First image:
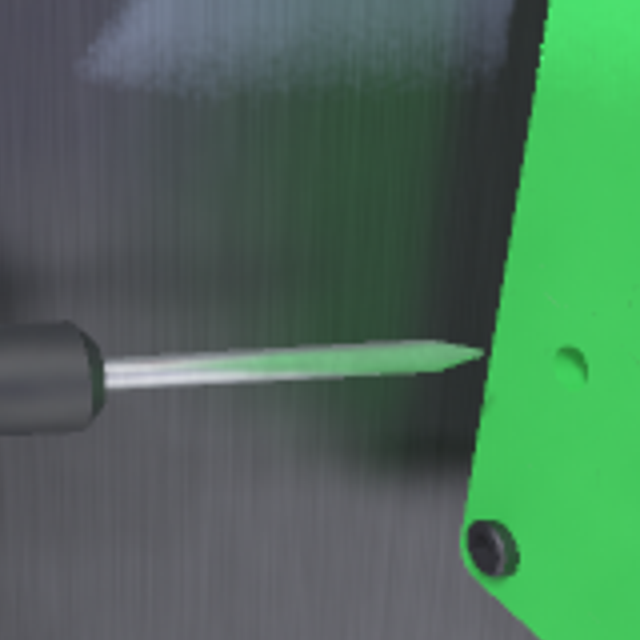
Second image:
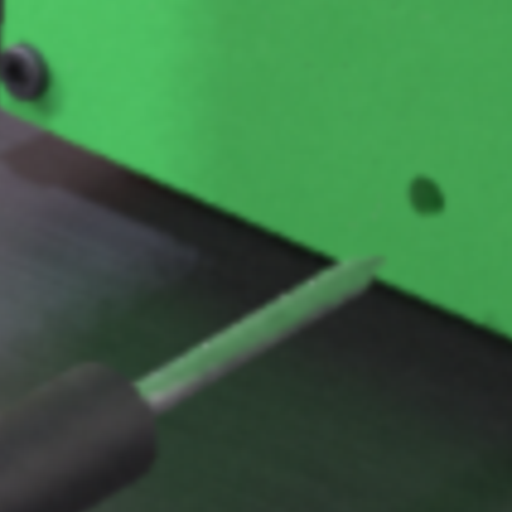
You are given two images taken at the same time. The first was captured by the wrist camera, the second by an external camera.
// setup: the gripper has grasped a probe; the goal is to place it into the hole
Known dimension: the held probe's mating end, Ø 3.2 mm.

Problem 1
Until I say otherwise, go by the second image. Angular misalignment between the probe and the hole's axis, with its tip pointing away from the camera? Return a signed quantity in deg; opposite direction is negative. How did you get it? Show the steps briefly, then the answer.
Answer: Tip at (385, 257)
30 mm back along its center line: (175, 382)
If it were straight, that would be at (165, 375)
The difference has a component of 5.3 px nearer to the camera
At about 7.69 px/mm, that's 5.3 / 7.69 = 0.7 mm
Its tail end leans asin(0.7 / 30) = 1° that way, so its tip points further from the camera
Answer: 1
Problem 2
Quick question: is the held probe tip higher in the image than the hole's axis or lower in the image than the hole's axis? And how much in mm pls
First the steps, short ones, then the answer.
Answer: Tip at (385, 257), hole at (426, 198)
Gap along the axis ≈ 5.5 mm
Pushed straight in, it lands at (423, 236)
Its miss has a component of 32.5 px toward the bottom of the picture
Scale that way ≈ 11.03 px/mm
Offset = 32.5 / 11.03 = 2.9 mm
Answer: 2.9 mm lower
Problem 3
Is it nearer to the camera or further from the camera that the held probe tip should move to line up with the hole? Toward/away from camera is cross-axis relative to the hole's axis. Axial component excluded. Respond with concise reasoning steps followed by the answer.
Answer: The second image: tip at (385, 257), hole at (426, 198)
The first image: tip at (481, 352), hole at (570, 367)
Let g be the gap along the axis, d the offset away from the second image's camera, and s the offset downward in the second image
s ≈ 2.9 mm
In the second image it looks 5.7 mm out along the axis: 0.71 g + 0.71 d = 5.7
In the first image it looks -1.7 mm across the axis (down is positive): -0.96 d + 0.27 s = -1.7
Solving: g = 5.4 mm, d = 2.6 mm
Answer: nearer
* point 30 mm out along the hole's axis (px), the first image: (244, 376)
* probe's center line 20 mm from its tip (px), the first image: (271, 364)
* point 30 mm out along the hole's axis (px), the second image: (208, 313)
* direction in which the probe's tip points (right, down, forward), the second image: [0.65, -0.39, 0.65]
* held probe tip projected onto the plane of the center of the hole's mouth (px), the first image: (539, 351)
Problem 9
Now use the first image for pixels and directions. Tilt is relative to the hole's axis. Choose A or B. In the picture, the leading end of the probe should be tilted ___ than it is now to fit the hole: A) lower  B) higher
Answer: A
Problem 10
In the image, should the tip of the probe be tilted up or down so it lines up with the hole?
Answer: down
